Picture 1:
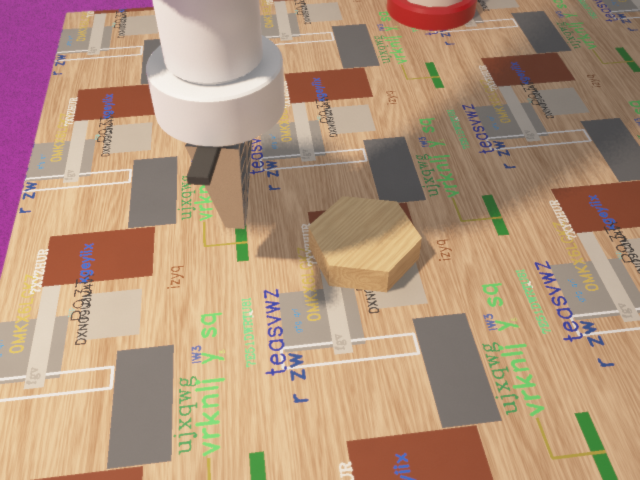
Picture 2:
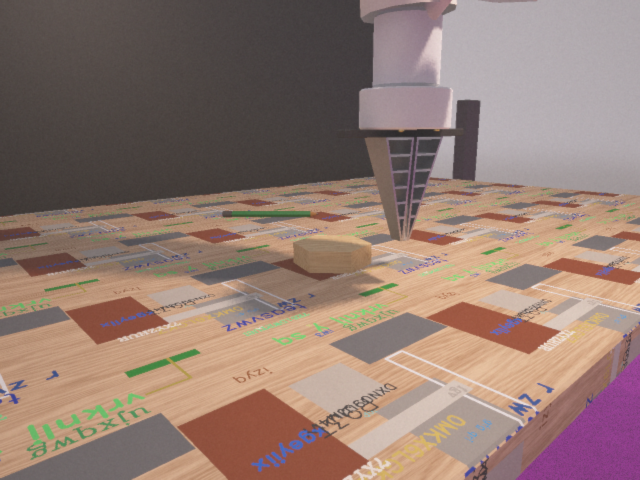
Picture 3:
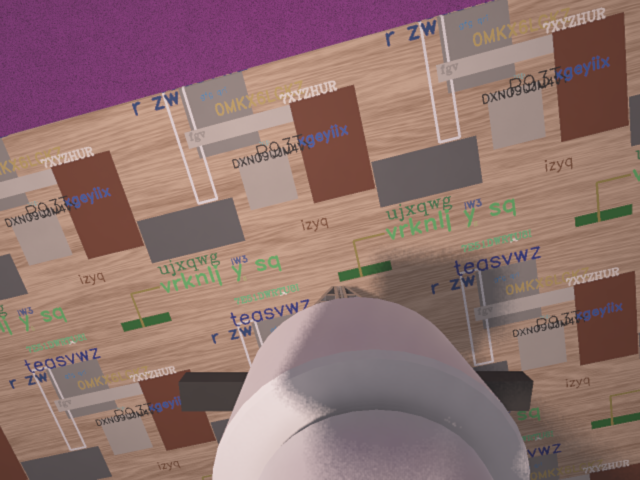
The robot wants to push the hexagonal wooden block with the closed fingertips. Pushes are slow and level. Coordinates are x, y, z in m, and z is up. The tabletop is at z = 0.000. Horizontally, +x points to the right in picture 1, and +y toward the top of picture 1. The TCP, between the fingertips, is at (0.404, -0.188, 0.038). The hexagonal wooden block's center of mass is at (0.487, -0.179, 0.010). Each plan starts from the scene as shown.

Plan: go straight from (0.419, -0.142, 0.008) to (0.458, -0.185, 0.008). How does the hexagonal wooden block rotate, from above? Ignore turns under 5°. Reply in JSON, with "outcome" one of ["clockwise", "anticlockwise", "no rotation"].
{"outcome": "anticlockwise"}

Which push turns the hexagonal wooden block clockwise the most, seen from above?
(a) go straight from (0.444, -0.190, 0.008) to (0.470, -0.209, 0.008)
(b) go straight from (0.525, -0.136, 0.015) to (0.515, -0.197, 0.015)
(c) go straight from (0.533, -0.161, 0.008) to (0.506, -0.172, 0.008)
(b)

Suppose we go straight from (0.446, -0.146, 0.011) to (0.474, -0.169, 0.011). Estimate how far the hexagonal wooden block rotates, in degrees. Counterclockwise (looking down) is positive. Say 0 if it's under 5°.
0
